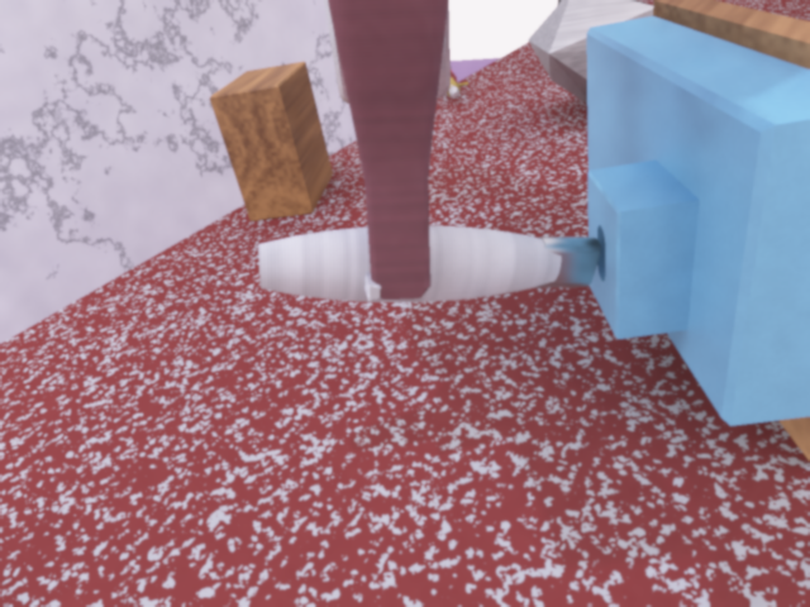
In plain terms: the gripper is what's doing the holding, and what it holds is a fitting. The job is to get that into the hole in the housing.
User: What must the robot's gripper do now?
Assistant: Swing the fitting's rear end 7.0° toward the bottom of the picture and 17.1° further from the camera, pivoting on its tip. Shift the fitting 1.2 mm toward the top of the picture and 1.2 mm nearer to the camera. Then slide it straight in.
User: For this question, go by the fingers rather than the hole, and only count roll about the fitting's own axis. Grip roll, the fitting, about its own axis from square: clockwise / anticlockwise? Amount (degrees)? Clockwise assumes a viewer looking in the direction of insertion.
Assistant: 9.2° clockwise
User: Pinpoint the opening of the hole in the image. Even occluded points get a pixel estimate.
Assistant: x=601, y=253
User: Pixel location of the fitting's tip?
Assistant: x=591, y=262
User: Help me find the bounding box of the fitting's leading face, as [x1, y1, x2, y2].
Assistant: [582, 238, 600, 285]
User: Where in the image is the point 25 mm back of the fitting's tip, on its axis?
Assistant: x=452, y=264
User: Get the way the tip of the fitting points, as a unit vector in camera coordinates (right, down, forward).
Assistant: [0.98, -0.03, 0.21]
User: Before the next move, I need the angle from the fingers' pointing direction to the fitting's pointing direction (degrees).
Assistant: 84.5
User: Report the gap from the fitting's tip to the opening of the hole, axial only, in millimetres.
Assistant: 1.6
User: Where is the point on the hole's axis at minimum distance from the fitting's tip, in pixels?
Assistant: x=591, y=255
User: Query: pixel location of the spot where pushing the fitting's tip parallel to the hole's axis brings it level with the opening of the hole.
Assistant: x=600, y=260
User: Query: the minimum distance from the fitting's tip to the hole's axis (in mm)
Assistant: 1.7
